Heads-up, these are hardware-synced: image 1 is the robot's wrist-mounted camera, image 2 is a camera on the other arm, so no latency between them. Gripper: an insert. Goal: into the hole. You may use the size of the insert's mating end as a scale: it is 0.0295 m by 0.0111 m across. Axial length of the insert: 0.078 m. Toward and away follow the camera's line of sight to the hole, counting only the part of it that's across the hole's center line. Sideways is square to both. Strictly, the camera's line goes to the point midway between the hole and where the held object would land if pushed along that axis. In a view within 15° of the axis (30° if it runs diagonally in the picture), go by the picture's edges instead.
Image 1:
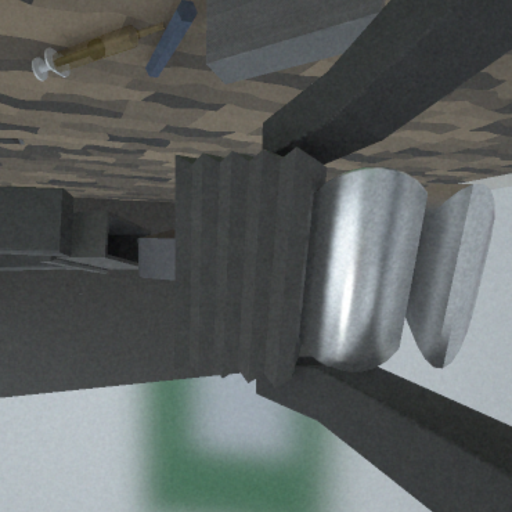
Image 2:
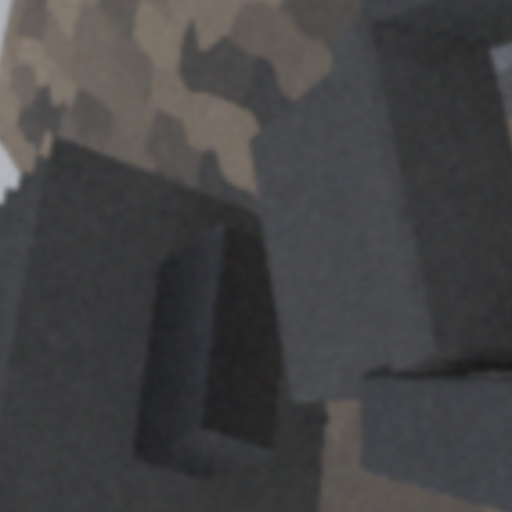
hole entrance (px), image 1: (130, 243)
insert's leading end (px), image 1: (158, 250)
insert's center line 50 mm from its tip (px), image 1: (337, 258)
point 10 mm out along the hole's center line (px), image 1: (158, 242)
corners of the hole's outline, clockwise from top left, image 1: (109, 215), (150, 234), (148, 265), (107, 254)
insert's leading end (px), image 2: (248, 335)
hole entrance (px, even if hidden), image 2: (319, 268)
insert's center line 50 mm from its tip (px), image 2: (78, 420)
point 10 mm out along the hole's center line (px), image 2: (273, 295)
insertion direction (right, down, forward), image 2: [0.35, -0.28, -0.90]
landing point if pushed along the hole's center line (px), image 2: (303, 304)
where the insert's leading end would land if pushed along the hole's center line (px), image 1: (123, 250)
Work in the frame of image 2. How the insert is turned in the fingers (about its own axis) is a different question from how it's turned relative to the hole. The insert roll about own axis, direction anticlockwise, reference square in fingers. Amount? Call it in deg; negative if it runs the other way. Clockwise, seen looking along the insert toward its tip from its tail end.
17
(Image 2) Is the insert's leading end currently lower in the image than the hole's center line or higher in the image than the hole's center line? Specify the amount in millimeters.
lower, 2.8 mm
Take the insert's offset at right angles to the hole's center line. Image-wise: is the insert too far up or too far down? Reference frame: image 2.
Too far down
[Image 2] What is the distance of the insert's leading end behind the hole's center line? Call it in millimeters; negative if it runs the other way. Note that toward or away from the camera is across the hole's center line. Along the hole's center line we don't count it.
-4.8
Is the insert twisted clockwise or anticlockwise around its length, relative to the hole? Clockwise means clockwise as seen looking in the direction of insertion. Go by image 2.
anticlockwise
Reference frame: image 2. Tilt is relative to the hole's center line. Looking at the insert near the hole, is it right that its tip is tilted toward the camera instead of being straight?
No
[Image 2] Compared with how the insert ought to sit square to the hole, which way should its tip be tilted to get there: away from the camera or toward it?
Toward it
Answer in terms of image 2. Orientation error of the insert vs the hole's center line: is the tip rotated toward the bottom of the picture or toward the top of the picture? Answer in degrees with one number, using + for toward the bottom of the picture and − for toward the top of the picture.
1
